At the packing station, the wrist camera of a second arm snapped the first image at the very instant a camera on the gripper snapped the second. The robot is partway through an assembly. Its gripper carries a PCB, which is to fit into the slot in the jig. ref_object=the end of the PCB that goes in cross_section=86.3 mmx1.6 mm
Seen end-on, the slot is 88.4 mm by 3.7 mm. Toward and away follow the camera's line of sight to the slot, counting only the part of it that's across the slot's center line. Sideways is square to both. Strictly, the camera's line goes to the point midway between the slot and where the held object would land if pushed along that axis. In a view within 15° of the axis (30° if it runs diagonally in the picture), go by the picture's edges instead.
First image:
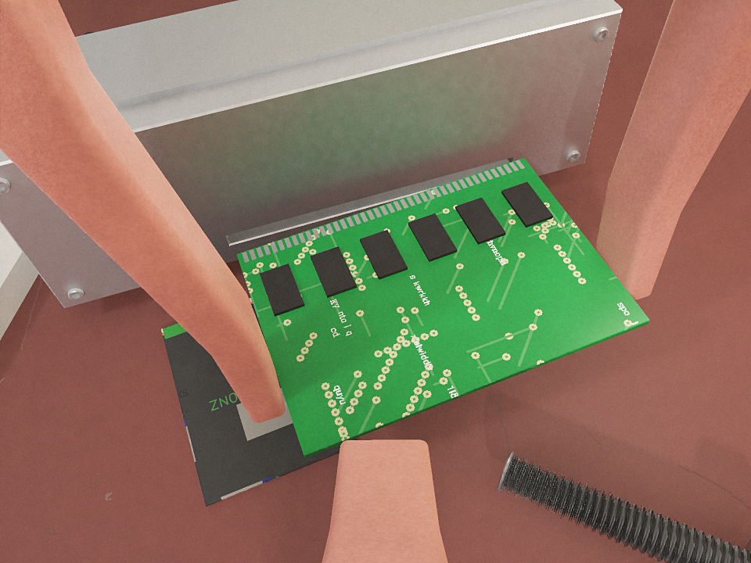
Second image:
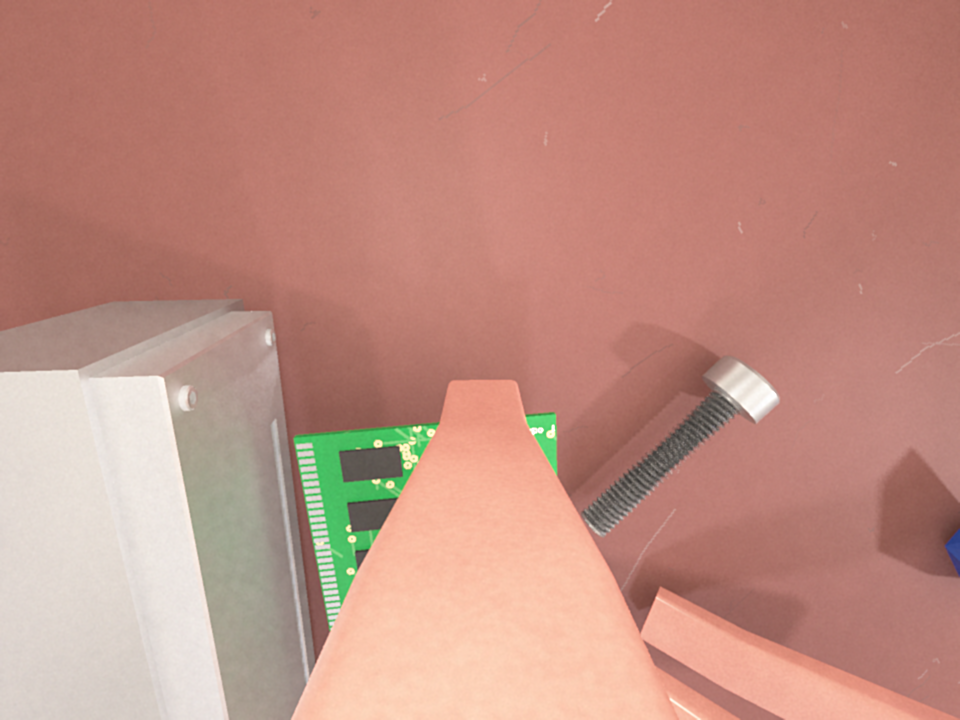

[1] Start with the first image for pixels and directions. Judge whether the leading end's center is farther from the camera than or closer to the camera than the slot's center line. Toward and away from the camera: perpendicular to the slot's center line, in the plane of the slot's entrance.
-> closer
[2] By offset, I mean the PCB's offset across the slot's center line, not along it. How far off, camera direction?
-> 6.0 mm too close to the camera.
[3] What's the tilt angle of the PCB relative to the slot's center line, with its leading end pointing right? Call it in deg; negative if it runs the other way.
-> -3
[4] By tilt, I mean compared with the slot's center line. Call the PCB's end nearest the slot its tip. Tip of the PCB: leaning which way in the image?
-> Left
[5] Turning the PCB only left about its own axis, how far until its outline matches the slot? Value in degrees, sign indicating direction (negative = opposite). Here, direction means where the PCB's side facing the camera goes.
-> -1
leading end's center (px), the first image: (385, 205)
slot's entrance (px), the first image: (375, 200)
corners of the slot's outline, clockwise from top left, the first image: (227, 236), (513, 157), (512, 167), (230, 244)
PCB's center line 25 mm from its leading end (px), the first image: (420, 269)
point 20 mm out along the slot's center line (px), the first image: (397, 248)
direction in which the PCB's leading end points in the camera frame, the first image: [-0.36, -0.73, 0.58]
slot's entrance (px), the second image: (293, 574)
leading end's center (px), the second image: (322, 587)
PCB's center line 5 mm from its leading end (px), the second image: (341, 585)
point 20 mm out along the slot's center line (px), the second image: (368, 569)
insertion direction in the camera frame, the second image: [-1.00, 0.03, -0.08]
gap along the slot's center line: 9.0 mm
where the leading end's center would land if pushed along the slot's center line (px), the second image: (286, 589)
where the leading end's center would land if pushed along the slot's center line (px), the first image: (375, 184)
